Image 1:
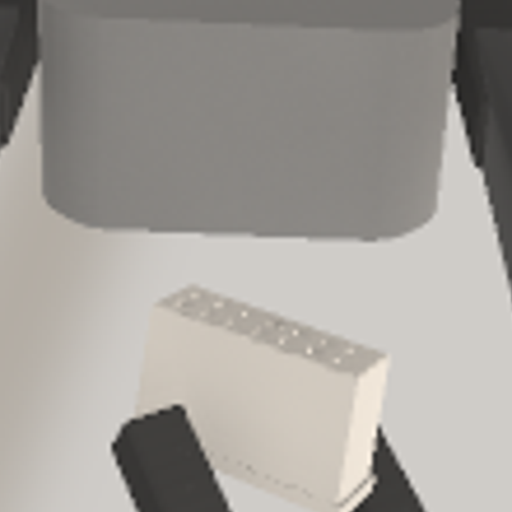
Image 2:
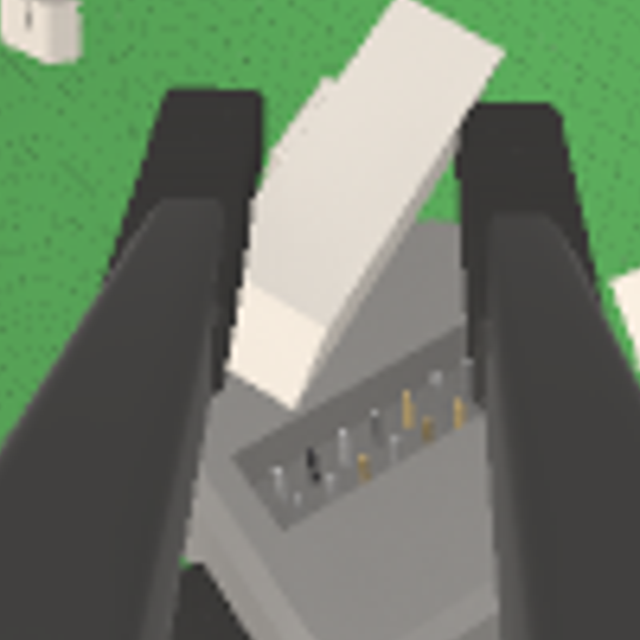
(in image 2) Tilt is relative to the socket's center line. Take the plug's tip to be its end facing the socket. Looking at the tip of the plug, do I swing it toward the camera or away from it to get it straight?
Toward
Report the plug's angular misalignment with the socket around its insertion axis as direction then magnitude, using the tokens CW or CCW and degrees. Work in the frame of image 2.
CCW 29
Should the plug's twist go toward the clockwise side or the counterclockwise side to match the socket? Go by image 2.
clockwise
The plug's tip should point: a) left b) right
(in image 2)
b
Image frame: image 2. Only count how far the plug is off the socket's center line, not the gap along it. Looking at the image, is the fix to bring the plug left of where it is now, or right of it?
The fix is to bring it right.
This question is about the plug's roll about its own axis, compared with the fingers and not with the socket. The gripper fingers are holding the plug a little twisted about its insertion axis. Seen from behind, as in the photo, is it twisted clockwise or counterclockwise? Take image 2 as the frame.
Clockwise
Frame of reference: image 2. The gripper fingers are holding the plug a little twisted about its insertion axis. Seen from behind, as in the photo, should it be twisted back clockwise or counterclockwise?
Counterclockwise
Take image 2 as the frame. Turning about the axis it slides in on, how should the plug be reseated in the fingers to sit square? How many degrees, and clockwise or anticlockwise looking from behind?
27 degrees anticlockwise
